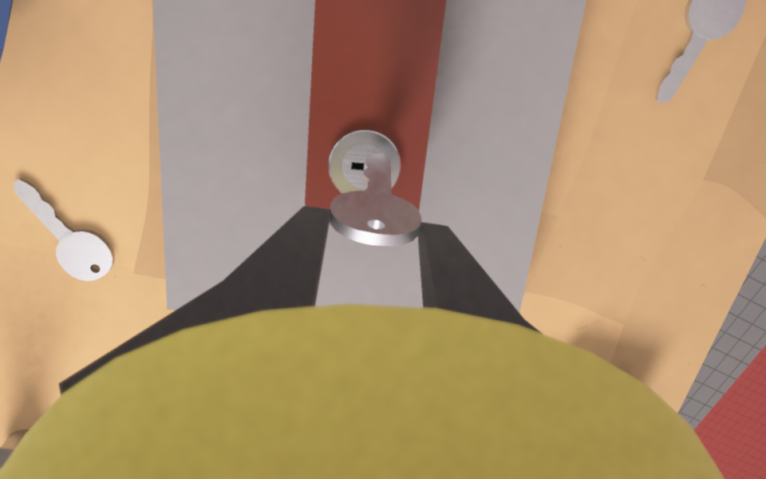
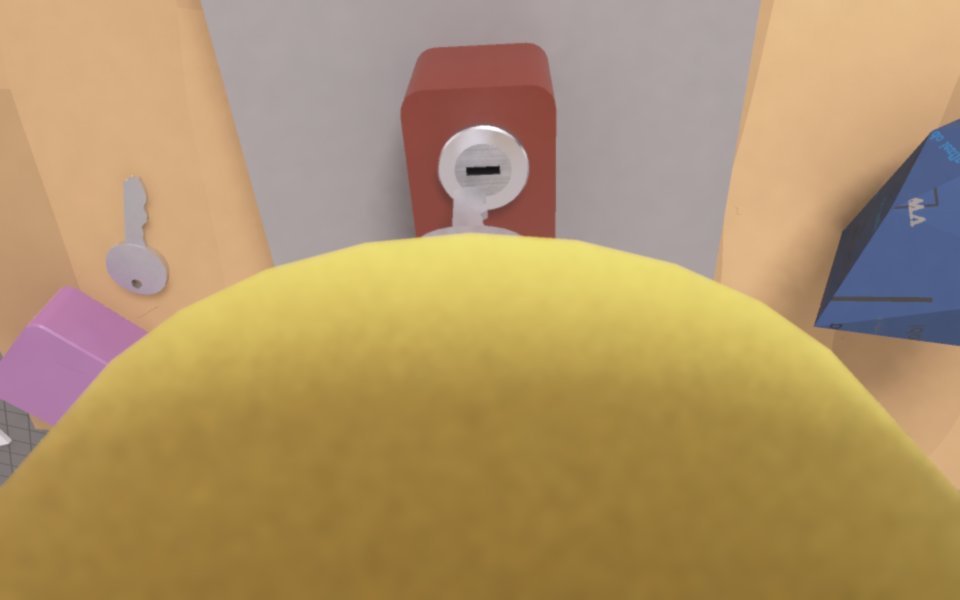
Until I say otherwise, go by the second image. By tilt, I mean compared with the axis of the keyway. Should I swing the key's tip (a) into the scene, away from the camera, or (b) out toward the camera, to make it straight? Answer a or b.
b
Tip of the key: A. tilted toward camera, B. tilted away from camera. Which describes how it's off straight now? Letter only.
B
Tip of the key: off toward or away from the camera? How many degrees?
Away, 9.2°
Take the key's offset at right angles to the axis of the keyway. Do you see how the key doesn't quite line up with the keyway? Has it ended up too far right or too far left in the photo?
It's ended up too far left.
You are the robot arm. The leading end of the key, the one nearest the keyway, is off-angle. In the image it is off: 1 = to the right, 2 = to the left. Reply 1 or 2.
2
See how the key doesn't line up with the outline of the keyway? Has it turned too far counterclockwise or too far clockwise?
clockwise
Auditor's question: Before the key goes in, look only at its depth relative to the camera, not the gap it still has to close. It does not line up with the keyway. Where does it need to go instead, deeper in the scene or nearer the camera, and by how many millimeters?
Nearer the camera, 4.2 mm
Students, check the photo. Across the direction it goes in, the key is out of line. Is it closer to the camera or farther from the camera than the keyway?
Farther
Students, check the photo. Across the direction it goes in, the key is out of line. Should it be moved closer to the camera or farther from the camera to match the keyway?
Closer
